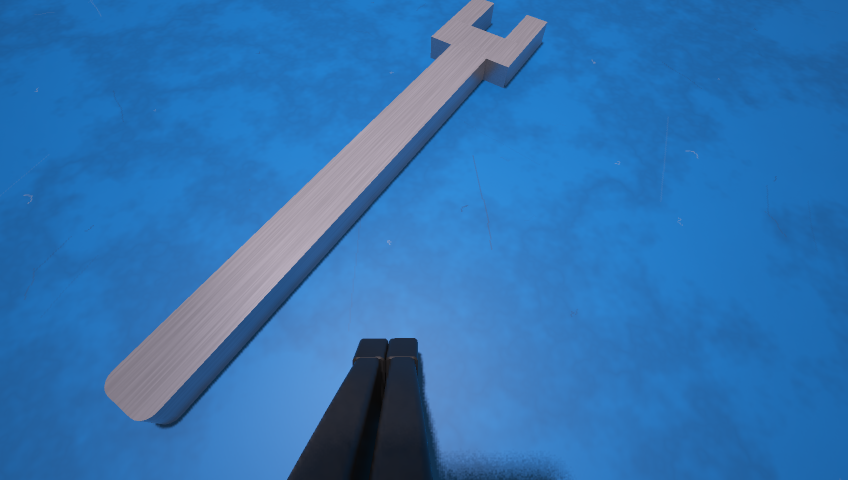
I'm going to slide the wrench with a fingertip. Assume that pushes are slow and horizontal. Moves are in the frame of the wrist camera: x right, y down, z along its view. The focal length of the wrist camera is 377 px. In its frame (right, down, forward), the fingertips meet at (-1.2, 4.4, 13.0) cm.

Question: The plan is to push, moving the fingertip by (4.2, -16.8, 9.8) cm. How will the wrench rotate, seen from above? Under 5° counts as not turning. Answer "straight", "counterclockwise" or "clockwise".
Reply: counterclockwise
